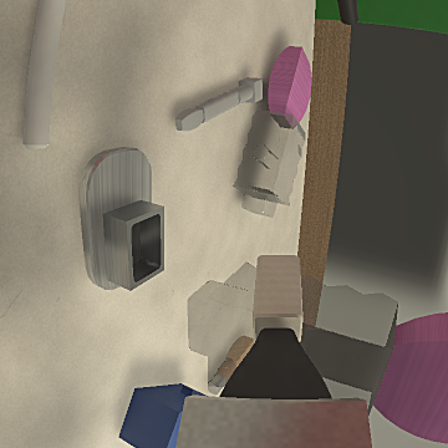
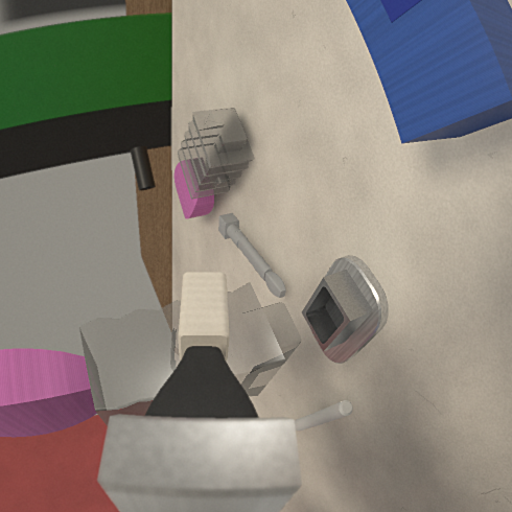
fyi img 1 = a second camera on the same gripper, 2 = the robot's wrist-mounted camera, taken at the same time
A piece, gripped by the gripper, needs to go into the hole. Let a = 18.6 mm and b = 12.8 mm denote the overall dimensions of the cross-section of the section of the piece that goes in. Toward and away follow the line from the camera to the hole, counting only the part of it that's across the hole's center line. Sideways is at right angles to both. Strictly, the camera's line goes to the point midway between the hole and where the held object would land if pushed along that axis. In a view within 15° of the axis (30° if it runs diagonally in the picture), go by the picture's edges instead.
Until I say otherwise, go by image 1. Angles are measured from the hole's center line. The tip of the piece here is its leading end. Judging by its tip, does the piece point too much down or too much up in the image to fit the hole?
down
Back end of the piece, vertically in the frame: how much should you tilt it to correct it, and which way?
3°, down
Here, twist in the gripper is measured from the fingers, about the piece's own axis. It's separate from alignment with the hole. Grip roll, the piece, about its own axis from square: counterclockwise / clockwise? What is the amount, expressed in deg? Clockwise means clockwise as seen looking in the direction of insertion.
clockwise, 16°
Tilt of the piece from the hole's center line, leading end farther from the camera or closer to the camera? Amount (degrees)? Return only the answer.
closer, 1°
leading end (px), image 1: (198, 314)
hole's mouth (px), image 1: (147, 248)
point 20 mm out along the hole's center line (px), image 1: (199, 266)
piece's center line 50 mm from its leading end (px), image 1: (371, 363)
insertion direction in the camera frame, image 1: [-0.90, -0.22, 0.39]
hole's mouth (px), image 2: (323, 316)
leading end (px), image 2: (283, 334)
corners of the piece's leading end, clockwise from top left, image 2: (283, 301), (302, 340), (283, 364), (268, 329)
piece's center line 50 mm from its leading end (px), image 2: (107, 382)
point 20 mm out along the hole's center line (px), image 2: (274, 335)
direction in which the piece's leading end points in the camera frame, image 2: [0.96, -0.19, 0.20]
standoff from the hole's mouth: 23.3 mm
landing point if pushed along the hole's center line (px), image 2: (346, 309)
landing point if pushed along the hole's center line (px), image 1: (138, 289)
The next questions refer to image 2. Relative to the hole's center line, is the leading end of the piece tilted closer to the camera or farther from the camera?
closer
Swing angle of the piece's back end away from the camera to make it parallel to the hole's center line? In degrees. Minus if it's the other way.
-2
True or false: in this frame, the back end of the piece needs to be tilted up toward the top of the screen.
False
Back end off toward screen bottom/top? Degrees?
Toward screen top, 2°
